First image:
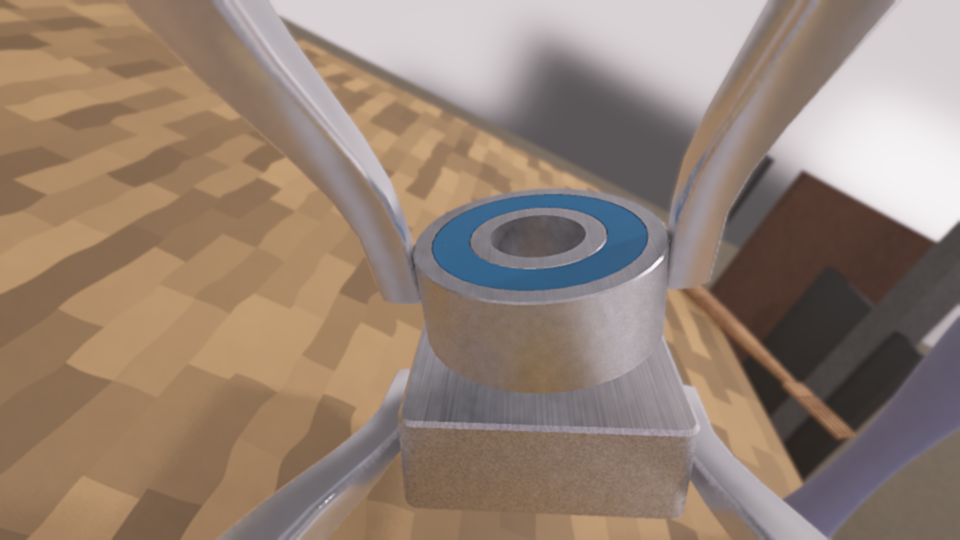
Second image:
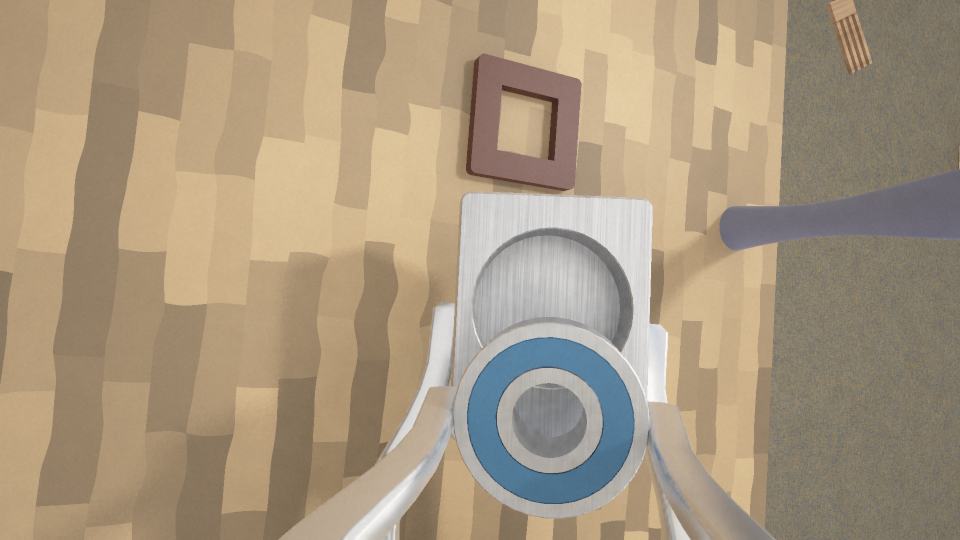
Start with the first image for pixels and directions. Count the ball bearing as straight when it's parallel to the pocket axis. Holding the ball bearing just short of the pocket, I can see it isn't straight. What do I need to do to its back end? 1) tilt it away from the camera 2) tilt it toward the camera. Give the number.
1
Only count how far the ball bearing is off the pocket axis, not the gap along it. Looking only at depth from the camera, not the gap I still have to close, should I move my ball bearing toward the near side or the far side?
Toward the far side.
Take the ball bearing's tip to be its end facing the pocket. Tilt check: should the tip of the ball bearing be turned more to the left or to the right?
left
